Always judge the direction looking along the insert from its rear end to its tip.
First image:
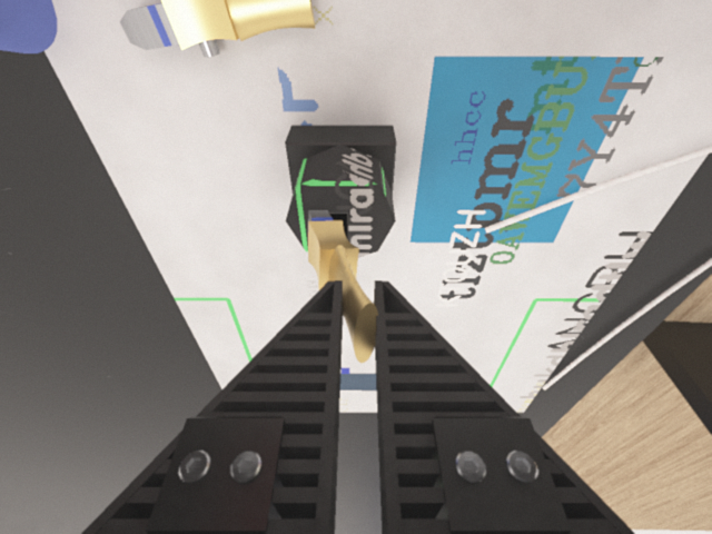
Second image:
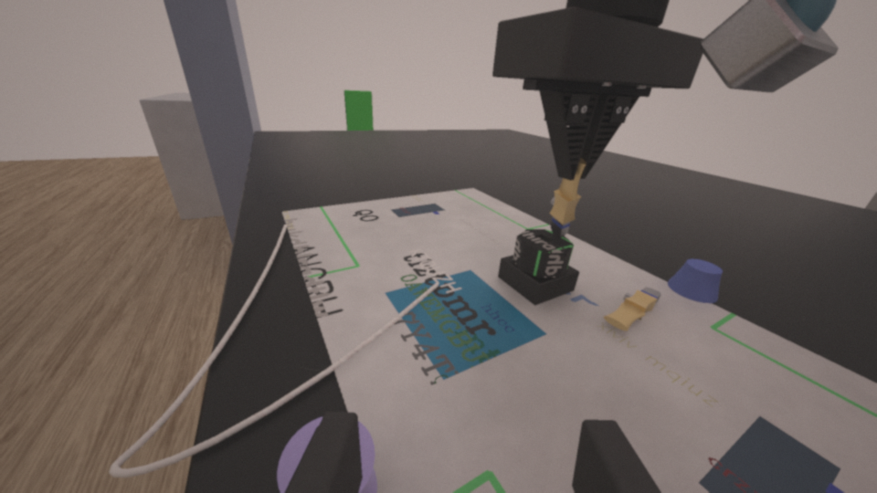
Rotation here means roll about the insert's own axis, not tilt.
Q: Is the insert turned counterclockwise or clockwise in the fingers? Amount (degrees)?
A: Clockwise, 5°
